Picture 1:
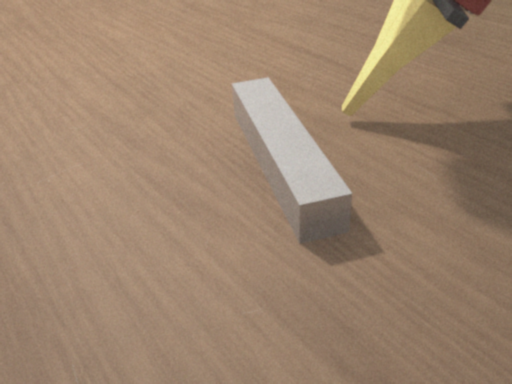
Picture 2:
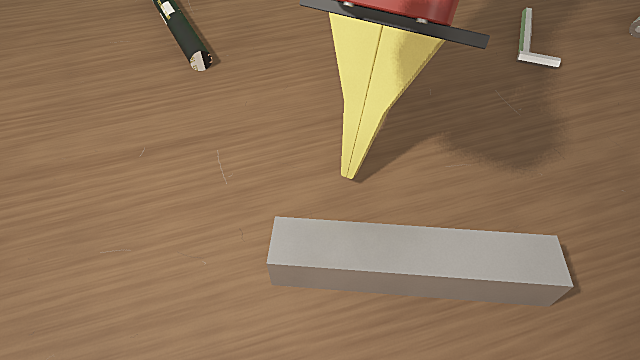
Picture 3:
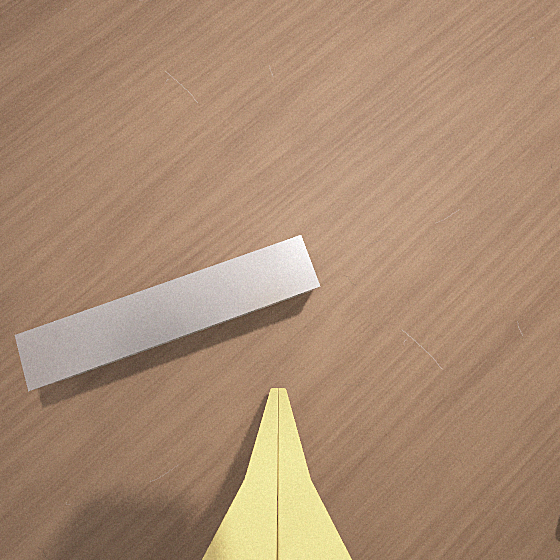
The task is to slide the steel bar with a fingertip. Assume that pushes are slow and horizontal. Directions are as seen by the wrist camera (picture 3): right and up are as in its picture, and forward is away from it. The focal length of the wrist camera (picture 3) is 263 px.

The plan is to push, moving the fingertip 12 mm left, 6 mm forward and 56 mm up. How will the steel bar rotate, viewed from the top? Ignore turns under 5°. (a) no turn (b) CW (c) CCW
c
